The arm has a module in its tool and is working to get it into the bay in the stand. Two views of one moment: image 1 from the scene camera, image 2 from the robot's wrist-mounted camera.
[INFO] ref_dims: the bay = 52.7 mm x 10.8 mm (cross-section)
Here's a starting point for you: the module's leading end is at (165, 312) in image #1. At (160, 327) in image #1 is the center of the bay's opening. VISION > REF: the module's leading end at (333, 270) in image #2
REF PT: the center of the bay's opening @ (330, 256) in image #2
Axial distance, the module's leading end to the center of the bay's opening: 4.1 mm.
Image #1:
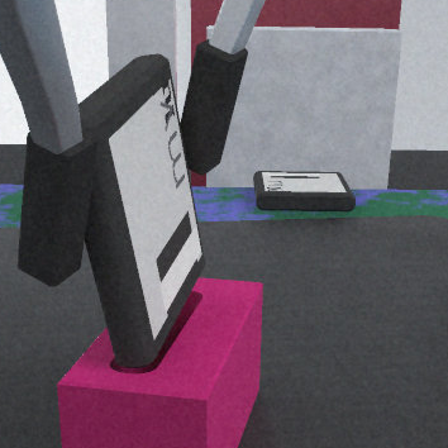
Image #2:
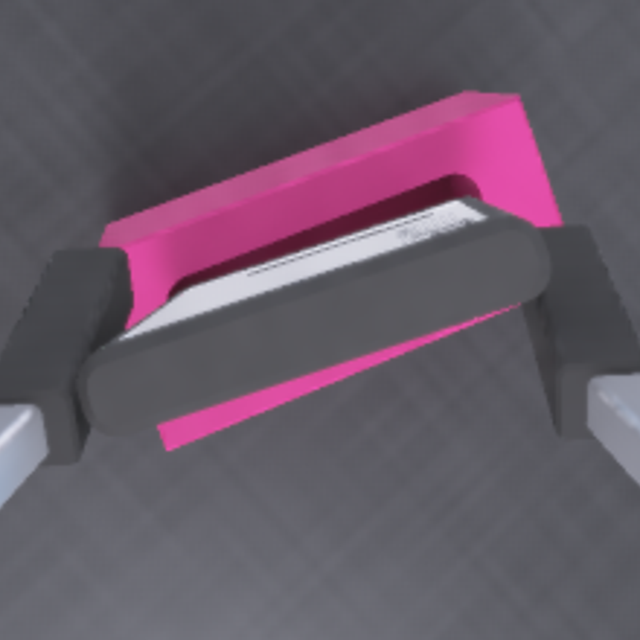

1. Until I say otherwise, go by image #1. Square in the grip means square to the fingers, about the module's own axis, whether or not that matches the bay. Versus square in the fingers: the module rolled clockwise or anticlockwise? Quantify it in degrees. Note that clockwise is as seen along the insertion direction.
15° anticlockwise
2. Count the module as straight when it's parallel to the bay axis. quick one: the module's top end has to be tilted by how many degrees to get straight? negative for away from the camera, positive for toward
-6°
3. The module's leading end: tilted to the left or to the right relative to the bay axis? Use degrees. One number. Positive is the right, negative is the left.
10
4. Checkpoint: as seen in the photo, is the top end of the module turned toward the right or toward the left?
left
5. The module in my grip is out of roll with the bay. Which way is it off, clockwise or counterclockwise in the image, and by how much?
Clockwise, by 2°.
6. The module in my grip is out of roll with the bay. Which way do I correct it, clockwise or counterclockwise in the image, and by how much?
Counterclockwise, by 2°.
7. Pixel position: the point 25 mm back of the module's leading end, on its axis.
(144, 215)
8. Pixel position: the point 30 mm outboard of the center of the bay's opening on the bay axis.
(158, 205)
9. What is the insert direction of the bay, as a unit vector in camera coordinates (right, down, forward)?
[-0.02, 0.91, 0.42]
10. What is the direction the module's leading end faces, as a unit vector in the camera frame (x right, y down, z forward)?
[0.14, 0.84, 0.52]
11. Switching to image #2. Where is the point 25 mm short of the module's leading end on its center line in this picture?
(326, 291)
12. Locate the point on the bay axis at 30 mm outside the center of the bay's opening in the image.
(364, 295)
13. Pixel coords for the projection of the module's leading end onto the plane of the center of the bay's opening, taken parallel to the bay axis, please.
(329, 265)
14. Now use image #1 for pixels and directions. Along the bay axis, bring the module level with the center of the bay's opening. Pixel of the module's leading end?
(165, 328)
